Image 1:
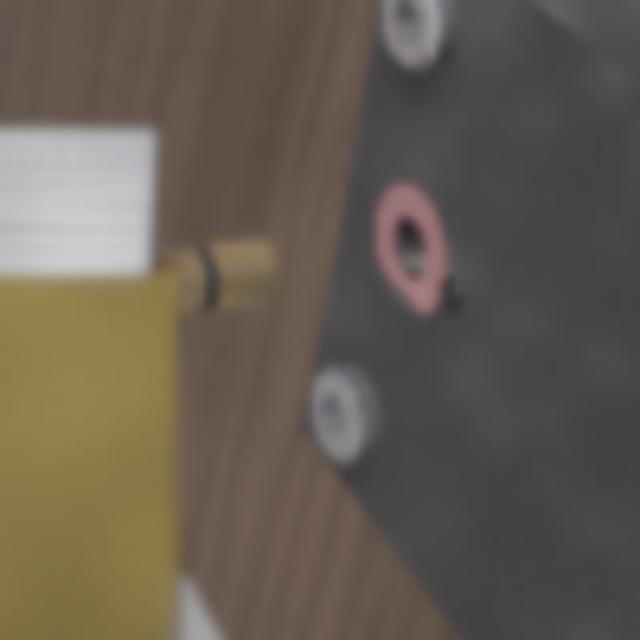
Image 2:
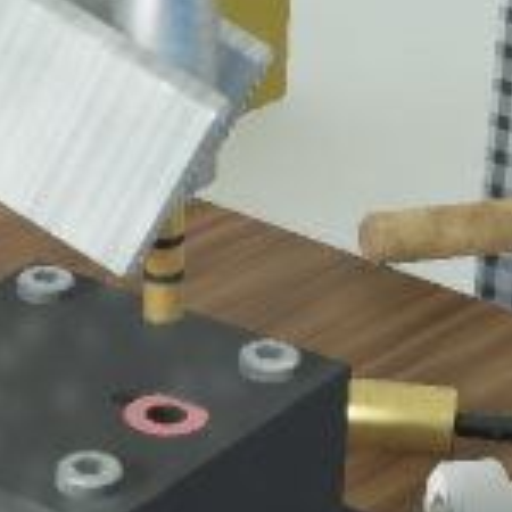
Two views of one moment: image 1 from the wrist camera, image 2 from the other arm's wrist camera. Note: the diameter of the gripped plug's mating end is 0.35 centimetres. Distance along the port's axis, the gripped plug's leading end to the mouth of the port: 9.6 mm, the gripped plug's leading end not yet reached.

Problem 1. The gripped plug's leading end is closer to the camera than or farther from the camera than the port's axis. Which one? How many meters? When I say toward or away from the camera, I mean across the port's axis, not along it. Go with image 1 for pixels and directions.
closer, 0.0005 m
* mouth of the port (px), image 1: (410, 248)
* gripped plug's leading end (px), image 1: (272, 269)
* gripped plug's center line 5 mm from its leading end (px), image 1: (194, 278)
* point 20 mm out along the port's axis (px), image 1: (102, 293)
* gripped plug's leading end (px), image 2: (162, 319)
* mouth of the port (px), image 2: (166, 414)
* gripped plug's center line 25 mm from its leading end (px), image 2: (165, 53)
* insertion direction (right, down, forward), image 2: [0.02, 0.90, 0.43]
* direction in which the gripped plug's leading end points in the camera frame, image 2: [0.04, 0.89, 0.45]
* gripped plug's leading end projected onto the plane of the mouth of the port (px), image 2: (160, 414)
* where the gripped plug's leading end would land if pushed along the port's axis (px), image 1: (415, 248)
